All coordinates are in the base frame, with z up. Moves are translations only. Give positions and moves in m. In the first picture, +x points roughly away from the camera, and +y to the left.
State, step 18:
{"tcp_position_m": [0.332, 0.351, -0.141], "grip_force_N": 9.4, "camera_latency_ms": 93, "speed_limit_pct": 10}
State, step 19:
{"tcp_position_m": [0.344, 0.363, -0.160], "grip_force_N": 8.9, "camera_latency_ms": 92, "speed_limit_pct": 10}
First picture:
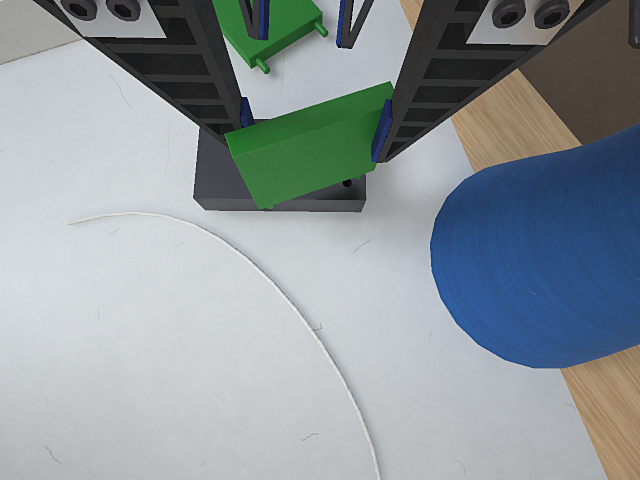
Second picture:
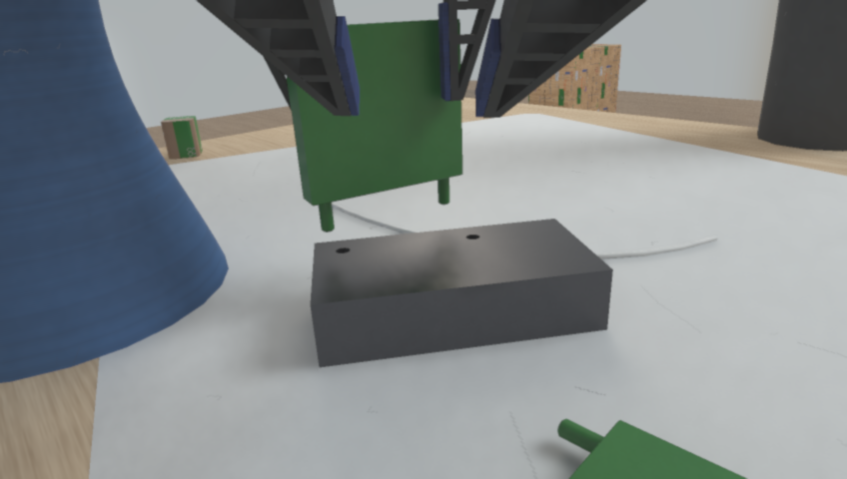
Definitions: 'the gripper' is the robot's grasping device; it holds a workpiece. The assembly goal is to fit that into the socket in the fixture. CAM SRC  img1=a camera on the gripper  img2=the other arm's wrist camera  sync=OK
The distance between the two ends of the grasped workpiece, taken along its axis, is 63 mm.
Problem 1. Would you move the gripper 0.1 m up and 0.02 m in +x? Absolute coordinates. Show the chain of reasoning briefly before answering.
Now at [0.344, 0.363, -0.160]
Move by [0.020, 0.000, 0.100]
x: 0.344 + 0.020 = 0.364
y: 0.363 + 0.000 = 0.363
z: -0.160 + 0.100 = -0.060
Final answer: [0.364, 0.363, -0.060]
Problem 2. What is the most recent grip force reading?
8.9 N
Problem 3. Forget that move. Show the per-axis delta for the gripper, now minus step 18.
[0.012, 0.012, -0.019]
